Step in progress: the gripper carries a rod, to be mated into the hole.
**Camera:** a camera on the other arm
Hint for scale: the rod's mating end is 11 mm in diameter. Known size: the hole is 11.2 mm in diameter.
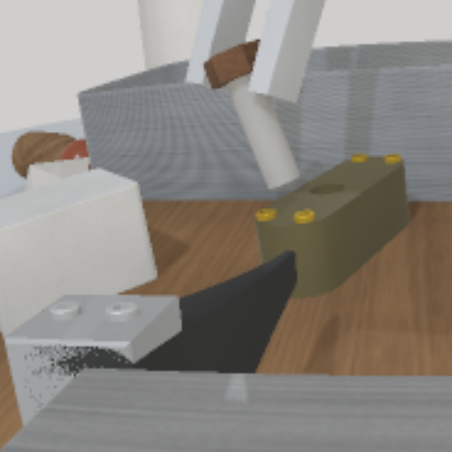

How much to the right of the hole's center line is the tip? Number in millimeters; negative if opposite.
-12.6
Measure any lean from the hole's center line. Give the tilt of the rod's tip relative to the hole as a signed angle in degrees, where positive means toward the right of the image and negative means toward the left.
+15°
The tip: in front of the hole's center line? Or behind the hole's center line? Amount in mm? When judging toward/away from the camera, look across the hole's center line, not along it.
Can't tell exactly from this view: somewhere between 6.0 mm in front and 6.0 mm behind. A closer look or another angle would help.
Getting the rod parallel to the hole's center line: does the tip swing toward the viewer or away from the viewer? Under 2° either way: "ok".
away
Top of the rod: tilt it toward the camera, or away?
Toward
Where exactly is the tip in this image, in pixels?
(286, 187)
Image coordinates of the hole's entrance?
(327, 189)
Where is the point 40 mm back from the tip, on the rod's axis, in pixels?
(238, 69)
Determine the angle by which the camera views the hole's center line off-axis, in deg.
74°
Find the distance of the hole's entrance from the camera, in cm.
22.7 cm
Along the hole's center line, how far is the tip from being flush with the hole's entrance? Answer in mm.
1.3 mm
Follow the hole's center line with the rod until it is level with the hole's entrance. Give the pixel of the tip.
(287, 191)
